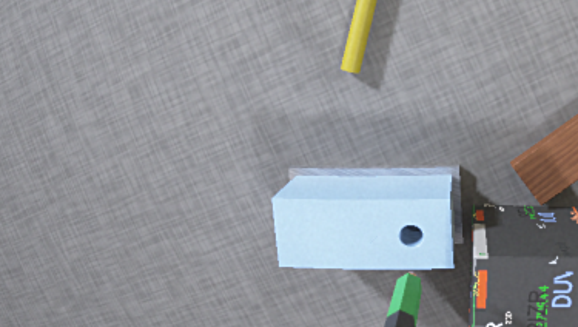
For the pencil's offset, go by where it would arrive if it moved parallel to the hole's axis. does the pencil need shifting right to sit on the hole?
no
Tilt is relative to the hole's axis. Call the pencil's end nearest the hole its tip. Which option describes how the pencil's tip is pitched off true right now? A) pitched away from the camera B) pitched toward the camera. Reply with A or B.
A
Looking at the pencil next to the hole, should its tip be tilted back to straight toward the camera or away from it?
Its tip should be tilted back toward the camera.
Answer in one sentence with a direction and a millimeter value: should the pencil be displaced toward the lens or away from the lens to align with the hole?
It should be displaced 1.4 mm away from the lens.
